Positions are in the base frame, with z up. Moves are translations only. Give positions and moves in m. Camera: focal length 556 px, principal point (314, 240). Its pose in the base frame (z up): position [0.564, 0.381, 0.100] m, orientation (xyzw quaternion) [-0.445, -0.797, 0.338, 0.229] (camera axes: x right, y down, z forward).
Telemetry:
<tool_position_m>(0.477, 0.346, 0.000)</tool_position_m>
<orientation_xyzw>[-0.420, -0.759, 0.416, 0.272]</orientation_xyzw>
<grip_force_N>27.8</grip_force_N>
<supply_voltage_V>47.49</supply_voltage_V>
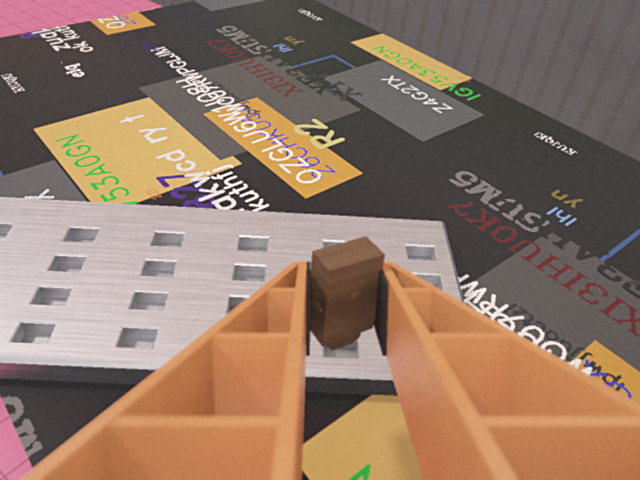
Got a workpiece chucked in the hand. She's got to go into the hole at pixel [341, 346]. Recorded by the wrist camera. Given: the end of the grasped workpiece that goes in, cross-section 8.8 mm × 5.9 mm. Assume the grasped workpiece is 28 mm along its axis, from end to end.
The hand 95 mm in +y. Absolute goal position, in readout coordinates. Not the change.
(0.477, 0.441, 0.000)

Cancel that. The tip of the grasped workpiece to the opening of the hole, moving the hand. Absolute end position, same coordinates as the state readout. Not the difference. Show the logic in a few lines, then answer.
Now at (0.477, 0.346, 0.000)
Move by (-0.013, -0.004, -0.020)
x: 0.477 - 0.013 = 0.464
y: 0.346 - 0.004 = 0.342
z: 0.000 - 0.020 = -0.020
Answer: (0.464, 0.342, -0.020)

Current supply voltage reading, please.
47.49 V
